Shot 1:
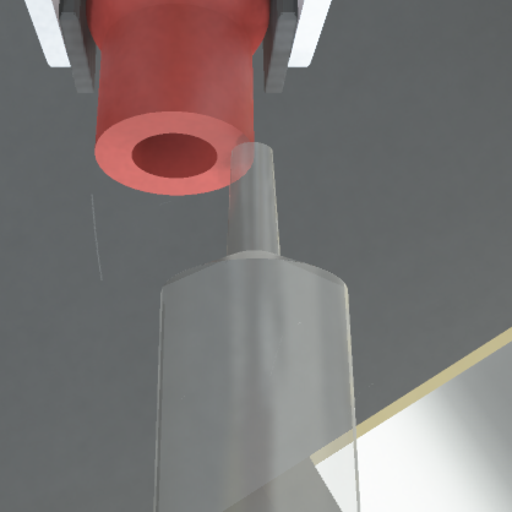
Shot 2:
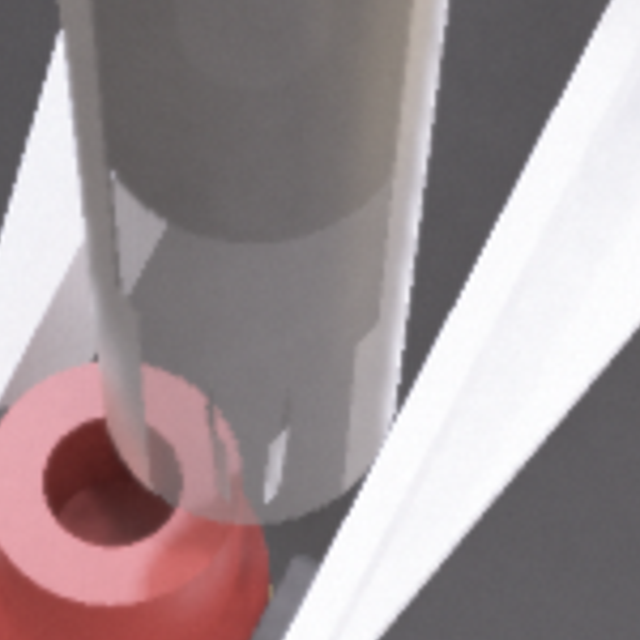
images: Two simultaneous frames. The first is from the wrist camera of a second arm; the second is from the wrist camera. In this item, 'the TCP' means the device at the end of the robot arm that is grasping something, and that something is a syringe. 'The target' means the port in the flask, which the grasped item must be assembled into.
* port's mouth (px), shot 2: [112, 481]
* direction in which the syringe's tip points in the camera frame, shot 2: [0.00, 0.34, 0.94]
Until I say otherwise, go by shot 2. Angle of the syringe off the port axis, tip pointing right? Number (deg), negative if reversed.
0
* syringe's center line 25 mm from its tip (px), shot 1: [255, 450]
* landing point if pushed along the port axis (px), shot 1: [251, 138]
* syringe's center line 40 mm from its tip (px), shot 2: [251, 141]
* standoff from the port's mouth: 1.4 mm
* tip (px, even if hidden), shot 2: [248, 476]
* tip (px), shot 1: [251, 152]
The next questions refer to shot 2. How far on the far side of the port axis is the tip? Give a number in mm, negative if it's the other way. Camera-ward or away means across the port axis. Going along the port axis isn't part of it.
-0.5
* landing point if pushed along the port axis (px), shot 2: [247, 486]
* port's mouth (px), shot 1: [174, 156]
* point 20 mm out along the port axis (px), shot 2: [100, 335]
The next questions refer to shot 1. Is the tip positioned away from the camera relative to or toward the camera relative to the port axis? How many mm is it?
toward, 2.9 mm
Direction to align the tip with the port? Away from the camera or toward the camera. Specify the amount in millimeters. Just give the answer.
away, 2.9 mm
